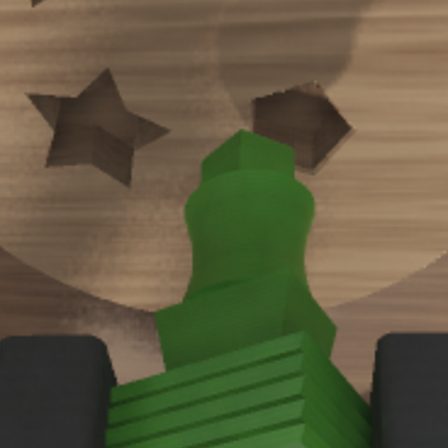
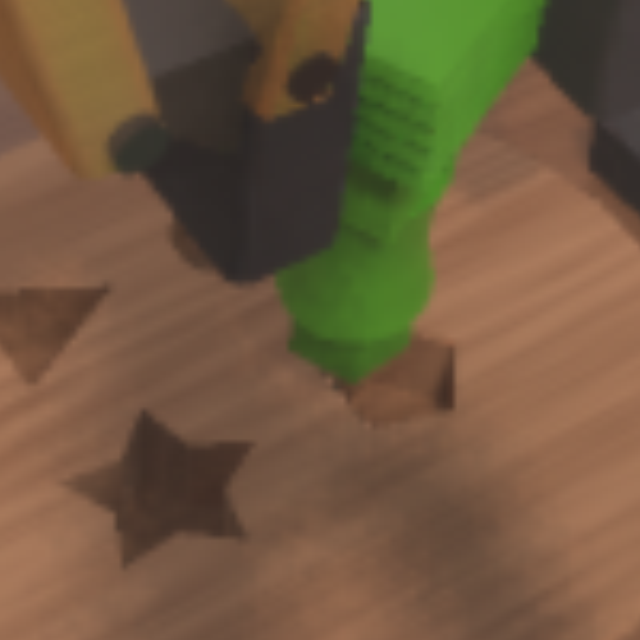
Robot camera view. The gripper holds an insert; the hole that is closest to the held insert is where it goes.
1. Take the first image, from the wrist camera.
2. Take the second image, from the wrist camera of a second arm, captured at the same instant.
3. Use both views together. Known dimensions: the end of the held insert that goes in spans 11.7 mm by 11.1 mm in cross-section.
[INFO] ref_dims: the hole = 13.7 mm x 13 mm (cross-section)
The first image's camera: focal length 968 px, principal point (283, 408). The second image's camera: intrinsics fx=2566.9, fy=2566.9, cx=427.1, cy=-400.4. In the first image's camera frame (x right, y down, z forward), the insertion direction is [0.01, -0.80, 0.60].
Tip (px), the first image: (250, 163)
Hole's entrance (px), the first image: (296, 130)
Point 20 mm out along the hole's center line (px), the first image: (295, 237)
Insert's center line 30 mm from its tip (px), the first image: (245, 364)
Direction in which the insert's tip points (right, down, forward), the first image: [0.00, -0.86, 0.51]
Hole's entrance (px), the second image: (394, 371)
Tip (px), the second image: (346, 335)
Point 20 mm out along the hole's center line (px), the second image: (404, 216)
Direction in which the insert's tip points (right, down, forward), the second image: [-0.13, 0.83, 0.55]
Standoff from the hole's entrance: 7.4 mm
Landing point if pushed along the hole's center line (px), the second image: (343, 391)
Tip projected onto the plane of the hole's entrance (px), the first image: (252, 126)

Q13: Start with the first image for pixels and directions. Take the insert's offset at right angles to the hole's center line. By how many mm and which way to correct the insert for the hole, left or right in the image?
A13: 5.7 mm right

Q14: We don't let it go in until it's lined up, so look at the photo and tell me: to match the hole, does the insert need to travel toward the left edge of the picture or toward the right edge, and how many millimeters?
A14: Toward the right edge, 5.7 mm

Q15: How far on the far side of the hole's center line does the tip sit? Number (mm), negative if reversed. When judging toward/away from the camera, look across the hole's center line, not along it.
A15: -0.4

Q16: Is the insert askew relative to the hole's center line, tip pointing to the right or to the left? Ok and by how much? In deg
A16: Left, 1°

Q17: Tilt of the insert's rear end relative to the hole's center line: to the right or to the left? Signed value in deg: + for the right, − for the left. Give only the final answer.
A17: 1

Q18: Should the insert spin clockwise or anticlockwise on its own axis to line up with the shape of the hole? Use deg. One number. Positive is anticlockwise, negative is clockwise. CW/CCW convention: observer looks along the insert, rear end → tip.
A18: -26

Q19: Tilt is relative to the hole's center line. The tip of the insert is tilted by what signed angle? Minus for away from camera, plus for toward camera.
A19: +6°

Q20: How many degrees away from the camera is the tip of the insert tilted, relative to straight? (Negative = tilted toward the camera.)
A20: -6°
